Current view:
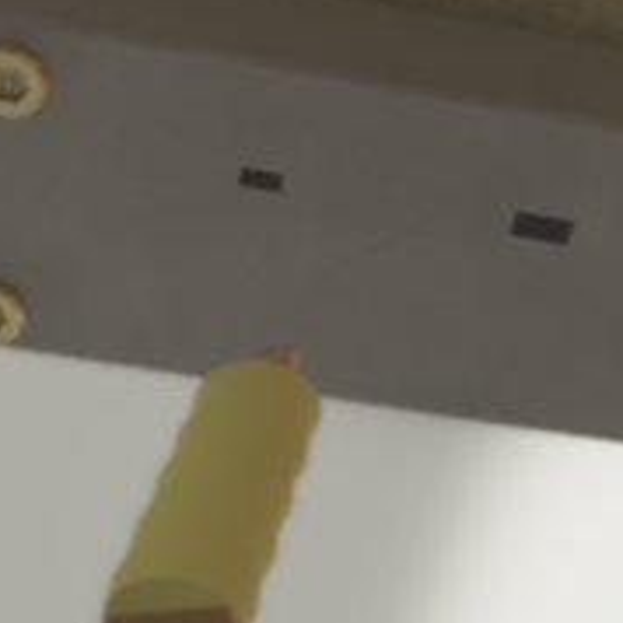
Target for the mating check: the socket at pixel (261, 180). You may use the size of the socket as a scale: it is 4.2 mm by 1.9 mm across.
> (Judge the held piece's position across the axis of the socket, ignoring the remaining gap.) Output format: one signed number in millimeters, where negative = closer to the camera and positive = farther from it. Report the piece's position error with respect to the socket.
9.6

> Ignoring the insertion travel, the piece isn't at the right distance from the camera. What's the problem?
It's too far from the camera.

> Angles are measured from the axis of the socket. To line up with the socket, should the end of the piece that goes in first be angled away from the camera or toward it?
toward

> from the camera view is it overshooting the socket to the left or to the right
to the right

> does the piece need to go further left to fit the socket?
yes

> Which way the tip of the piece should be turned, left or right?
It should be turned to the left.

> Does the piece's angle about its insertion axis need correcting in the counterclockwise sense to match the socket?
No.

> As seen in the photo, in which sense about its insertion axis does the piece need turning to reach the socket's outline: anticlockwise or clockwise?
clockwise

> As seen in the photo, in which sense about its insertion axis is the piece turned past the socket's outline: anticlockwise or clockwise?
anticlockwise
